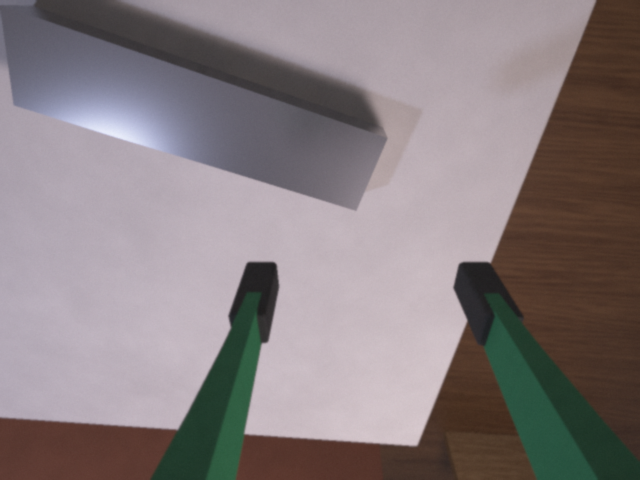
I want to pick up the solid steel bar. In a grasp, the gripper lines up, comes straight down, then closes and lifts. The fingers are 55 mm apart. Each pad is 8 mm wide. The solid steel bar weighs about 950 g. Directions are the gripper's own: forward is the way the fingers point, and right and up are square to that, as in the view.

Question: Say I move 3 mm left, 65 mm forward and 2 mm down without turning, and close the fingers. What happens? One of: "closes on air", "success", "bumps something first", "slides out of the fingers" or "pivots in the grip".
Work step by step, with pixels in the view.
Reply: Open fingertips: (291, 192) and (408, 192)
Their height above the table: 28 mm
Way in: clear.
Between the pads: nothing. They close 10 mm short of it.
Answer: closes on air

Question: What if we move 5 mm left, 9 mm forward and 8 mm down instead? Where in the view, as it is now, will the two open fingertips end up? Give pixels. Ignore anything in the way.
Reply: (269, 277) and (428, 277)

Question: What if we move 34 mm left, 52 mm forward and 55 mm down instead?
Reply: (235, 295) and (340, 296)

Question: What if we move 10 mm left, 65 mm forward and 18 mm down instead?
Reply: (277, 222) and (388, 222)

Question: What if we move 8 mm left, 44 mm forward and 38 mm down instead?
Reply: (281, 280) and (397, 280)

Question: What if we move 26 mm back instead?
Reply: (265, 338) and (485, 340)

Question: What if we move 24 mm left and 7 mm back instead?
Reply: (195, 289) and (378, 289)

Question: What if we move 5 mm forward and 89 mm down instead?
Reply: (296, 421) and (416, 424)

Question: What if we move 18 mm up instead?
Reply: (273, 226) and (466, 225)
